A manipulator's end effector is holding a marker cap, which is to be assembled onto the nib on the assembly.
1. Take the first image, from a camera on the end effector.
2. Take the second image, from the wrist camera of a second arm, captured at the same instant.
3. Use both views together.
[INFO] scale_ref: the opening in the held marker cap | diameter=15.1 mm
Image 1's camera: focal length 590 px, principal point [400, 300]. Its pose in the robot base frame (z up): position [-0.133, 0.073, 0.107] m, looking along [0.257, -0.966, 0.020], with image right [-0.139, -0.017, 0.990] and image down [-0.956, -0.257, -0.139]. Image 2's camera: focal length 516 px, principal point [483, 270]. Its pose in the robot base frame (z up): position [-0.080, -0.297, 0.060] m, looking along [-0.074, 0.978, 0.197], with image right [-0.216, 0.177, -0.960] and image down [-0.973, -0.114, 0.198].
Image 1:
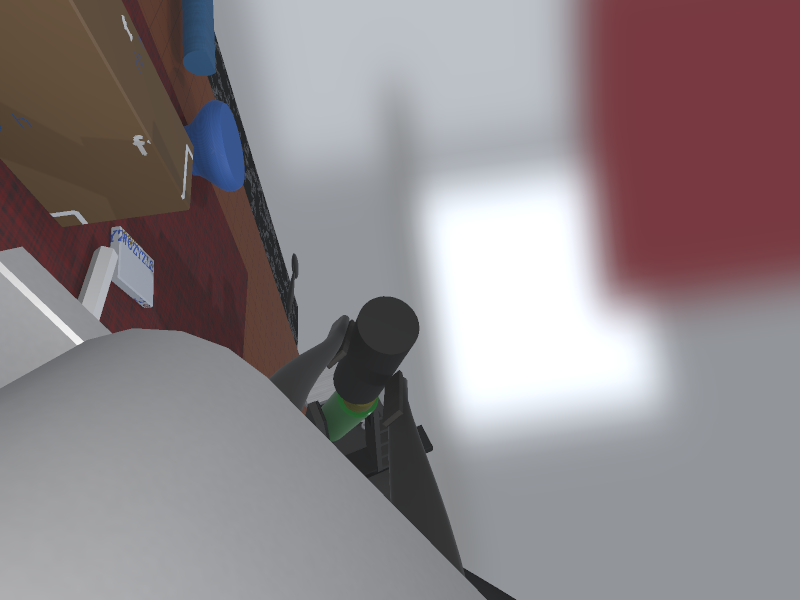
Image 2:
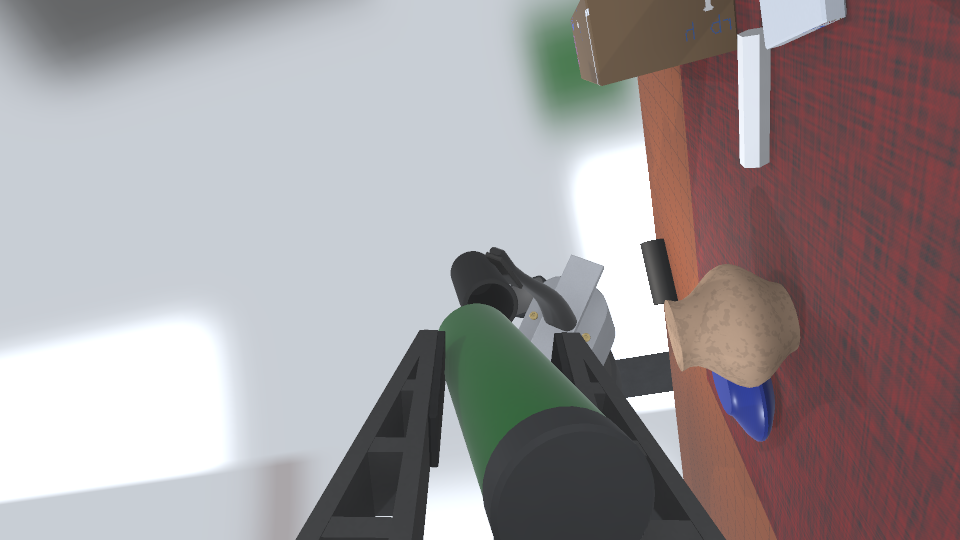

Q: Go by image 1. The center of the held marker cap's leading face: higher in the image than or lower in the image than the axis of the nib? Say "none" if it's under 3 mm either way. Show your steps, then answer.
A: Leading end at [358, 380], nib at [366, 388]
Gap along the axis ≈ 31.3 mm
Pushed straight on, it lands at [339, 400]
Its miss has a component of 14.3 px down in the image
Scale that way ≈ 2.41 px/mm
Offset = 14.3 / 2.41 = 5.9 mm
Final answer: lower
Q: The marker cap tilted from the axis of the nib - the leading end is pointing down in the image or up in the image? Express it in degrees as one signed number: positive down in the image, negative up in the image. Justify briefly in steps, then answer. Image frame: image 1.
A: Leading end at [358, 380]
30 mm back along its center line: [375, 348]
If it were straight, that would be at [381, 354]
The difference has a component of 5.4 px up in the image
At about 3.05 px/mm, that's 5.4 / 3.05 = 1.8 mm
Its back end leans asin(1.8 / 30) = 3° that way, so its leading end points down in the image
Final answer: 3
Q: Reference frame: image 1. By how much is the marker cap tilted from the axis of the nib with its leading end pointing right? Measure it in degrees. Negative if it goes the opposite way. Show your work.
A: Leading end at [358, 380]
30 mm back along its center line: [375, 348]
If it were straight, that would be at [381, 354]
The difference has a component of 6.4 px left
At about 3.1 px/mm, that's 6.4 / 3.1 = 2.1 mm
Its back end leans asin(2.1 / 30) = 4° that way, so its leading end points right
Final answer: 4
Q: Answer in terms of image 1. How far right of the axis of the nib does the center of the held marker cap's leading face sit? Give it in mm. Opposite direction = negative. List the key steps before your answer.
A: Leading end at [358, 380], nib at [366, 388]
Gap along the axis ≈ 31.3 mm
Pushed straight on, it lands at [339, 400]
Its miss has a component of 26.6 px left
Scale that way ≈ 2.4 px/mm
Offset = 26.6 / 2.4 = 11.1 mm
Final answer: -11.1
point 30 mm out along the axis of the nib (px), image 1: [387, 368]
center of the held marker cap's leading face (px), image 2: [490, 306]
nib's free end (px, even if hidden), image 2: [466, 327]
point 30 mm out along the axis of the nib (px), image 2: [452, 304]
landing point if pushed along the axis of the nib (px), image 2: [514, 330]
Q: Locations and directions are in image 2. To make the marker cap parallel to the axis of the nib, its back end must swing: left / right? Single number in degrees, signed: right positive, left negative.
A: -2
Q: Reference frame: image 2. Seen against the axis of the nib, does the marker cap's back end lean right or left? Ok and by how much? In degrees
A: 2 deg right
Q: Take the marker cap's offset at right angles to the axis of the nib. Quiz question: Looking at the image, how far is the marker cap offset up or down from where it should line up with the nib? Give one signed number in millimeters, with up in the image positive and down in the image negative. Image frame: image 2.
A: -1.4 mm
